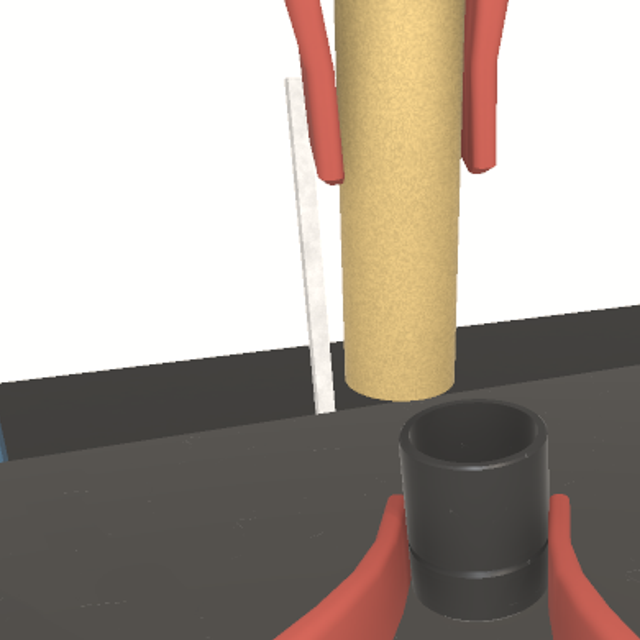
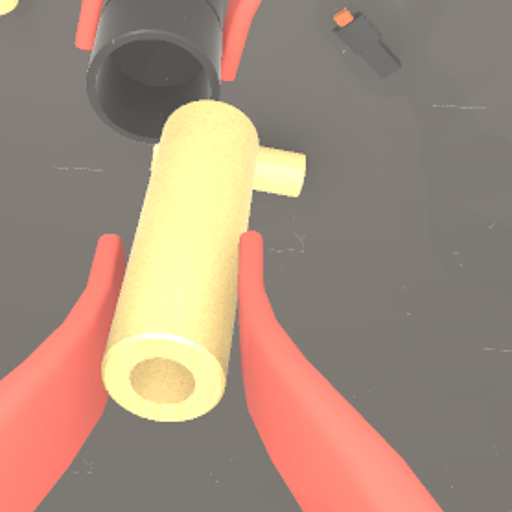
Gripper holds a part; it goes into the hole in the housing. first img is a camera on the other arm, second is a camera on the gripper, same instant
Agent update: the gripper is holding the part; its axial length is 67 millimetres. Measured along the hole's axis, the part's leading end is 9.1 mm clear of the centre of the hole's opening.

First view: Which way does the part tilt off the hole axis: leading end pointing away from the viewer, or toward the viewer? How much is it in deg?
1° toward

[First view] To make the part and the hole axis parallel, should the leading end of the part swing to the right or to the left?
right

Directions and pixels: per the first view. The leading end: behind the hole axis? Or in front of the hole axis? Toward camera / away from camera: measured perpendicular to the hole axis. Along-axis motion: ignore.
behind
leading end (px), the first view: (400, 377)
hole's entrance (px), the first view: (473, 430)
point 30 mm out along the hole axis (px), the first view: (465, 272)
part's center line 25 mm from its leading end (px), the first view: (400, 241)
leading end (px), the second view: (210, 141)
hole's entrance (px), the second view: (153, 90)
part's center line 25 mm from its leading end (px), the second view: (195, 217)
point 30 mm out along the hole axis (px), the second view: (141, 175)
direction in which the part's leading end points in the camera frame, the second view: [0.08, -0.61, 0.79]
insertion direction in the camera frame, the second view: [-0.01, -0.61, 0.79]
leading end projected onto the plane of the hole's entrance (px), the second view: (211, 117)
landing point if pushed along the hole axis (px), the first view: (404, 422)

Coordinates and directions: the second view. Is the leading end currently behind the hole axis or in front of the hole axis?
behind

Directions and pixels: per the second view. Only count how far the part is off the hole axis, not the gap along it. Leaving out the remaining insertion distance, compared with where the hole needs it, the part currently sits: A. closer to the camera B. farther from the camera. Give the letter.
B
